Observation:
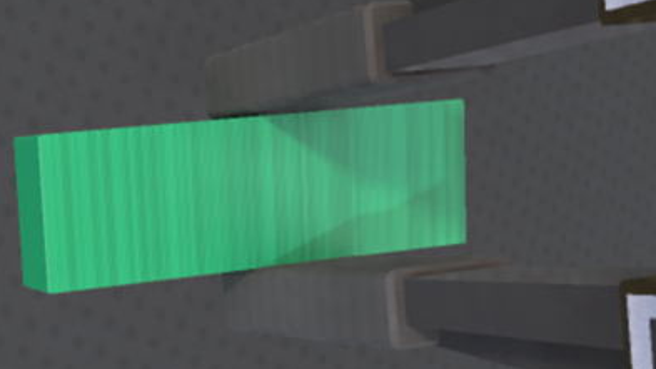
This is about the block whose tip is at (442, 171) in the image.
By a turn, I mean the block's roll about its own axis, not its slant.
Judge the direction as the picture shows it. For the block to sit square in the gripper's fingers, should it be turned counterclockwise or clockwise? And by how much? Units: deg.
4 degrees counterclockwise
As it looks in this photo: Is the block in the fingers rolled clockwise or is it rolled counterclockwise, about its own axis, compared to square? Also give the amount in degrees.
4 degrees clockwise
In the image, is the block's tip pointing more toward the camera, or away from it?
Away
